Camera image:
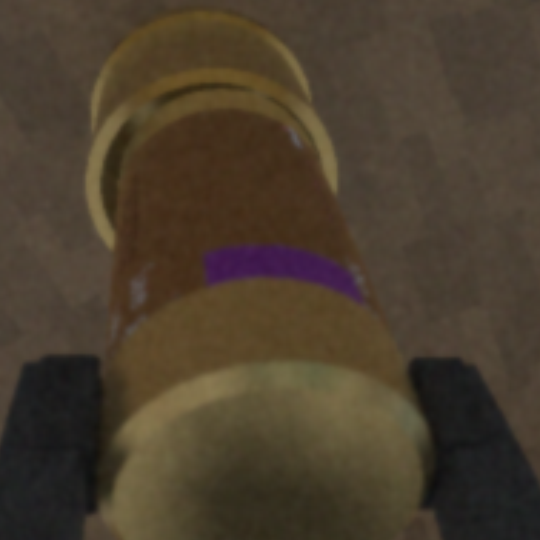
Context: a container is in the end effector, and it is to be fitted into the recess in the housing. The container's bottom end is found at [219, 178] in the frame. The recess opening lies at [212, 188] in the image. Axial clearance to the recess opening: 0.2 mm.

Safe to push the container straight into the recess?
No. Shift the container 2.2 mm further from the camera. Then guide it straight in.
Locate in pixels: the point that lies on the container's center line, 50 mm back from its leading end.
[241, 314]
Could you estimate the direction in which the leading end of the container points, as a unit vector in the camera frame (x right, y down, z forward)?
[0.00, -0.68, 0.74]
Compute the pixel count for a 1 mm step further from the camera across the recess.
4.1
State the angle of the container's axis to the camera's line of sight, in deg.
25.9 deg
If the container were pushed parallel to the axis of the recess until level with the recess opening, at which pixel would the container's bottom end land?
[218, 178]
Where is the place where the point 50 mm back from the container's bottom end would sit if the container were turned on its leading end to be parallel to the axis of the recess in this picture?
[241, 313]
